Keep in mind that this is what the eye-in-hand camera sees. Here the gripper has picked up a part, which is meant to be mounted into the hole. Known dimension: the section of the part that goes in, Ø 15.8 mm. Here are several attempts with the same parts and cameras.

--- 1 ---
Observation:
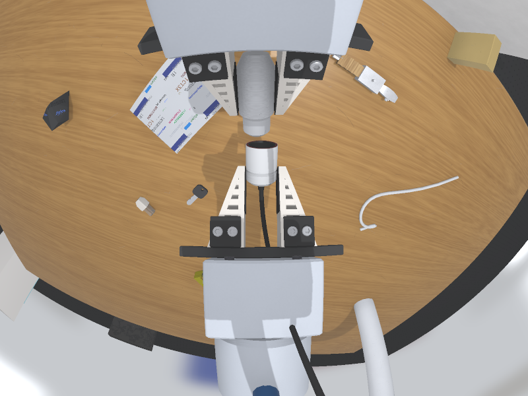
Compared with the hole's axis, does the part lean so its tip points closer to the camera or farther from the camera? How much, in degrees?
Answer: Farther, 20°

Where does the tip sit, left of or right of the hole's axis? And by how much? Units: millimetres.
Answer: Left, 3.2 mm

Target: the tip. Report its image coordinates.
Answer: (256, 131)

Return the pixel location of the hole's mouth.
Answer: (261, 144)

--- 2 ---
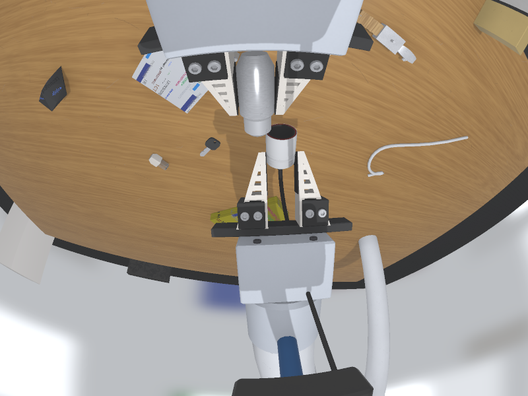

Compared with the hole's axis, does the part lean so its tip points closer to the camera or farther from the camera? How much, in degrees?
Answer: Farther, 1°

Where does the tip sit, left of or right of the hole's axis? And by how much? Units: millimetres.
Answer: Left, 14.0 mm

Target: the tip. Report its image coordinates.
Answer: (258, 131)

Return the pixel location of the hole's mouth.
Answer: (281, 131)

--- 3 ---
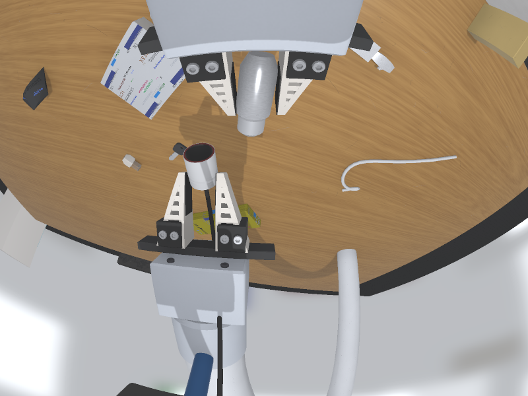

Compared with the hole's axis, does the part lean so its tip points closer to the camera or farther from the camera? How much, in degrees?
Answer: Farther, 2°

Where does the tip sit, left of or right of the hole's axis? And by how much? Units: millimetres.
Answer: Right, 31.1 mm

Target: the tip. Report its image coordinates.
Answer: (250, 131)

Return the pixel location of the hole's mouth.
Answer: (198, 152)

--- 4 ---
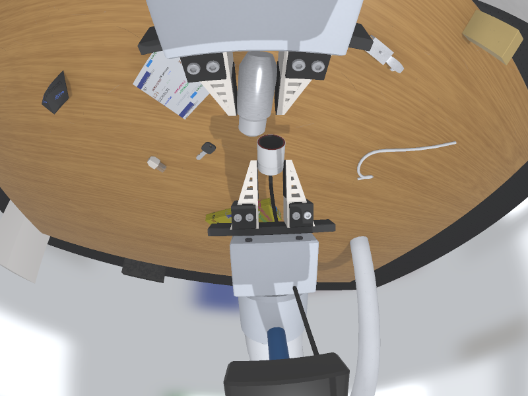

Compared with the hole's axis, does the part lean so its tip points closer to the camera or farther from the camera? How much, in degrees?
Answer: Farther, 2°

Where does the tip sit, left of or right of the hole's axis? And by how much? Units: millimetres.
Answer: Left, 12.4 mm

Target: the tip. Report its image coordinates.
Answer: (251, 131)

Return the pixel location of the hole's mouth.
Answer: (271, 141)

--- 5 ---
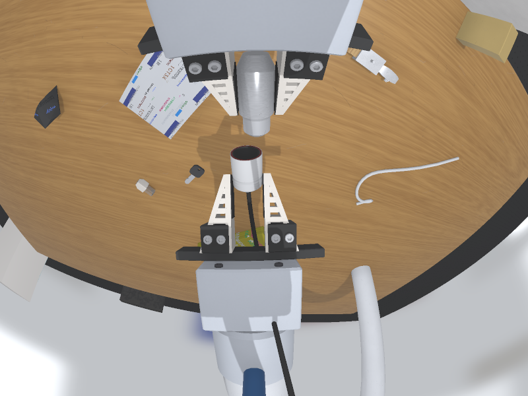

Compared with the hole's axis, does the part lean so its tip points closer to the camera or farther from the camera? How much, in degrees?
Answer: Farther, 8°

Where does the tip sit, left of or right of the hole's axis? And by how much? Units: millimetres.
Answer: Right, 6.7 mm

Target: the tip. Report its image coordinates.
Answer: (256, 131)

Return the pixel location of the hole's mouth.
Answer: (246, 152)

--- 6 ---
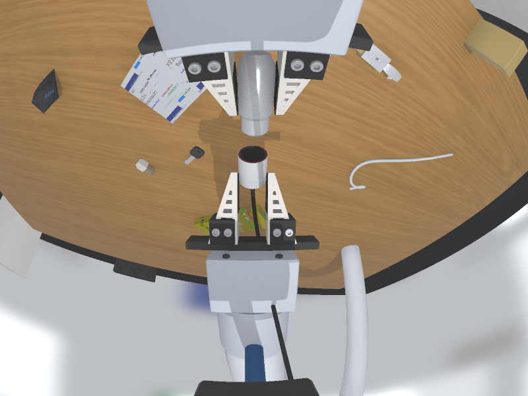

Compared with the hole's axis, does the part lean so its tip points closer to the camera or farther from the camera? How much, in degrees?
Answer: 0°

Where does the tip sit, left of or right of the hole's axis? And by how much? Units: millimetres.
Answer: Right, 0.9 mm

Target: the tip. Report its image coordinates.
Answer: (254, 132)

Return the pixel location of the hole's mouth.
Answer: (252, 153)

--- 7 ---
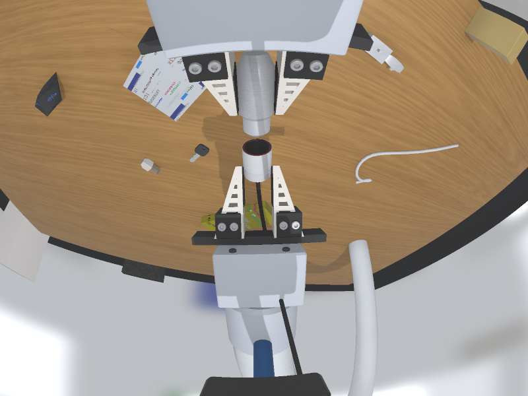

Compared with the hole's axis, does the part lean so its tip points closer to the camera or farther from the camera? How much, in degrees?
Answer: 0°

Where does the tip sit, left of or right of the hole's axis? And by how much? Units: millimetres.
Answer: 0.0 mm

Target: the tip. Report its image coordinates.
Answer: (256, 131)

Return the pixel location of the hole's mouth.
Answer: (257, 146)

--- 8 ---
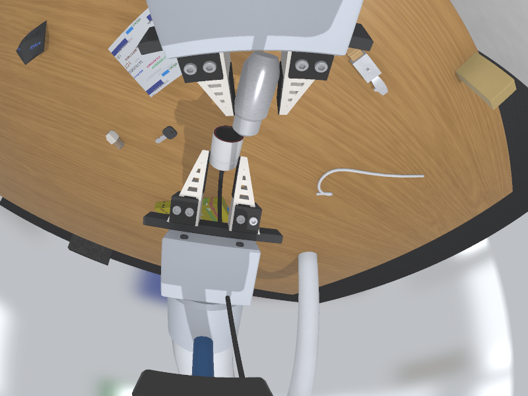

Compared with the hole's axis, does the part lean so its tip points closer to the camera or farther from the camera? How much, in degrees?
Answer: 0°

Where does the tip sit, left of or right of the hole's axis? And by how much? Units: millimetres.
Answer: Right, 9.1 mm

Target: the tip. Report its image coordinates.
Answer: (244, 131)

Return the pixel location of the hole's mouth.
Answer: (228, 133)
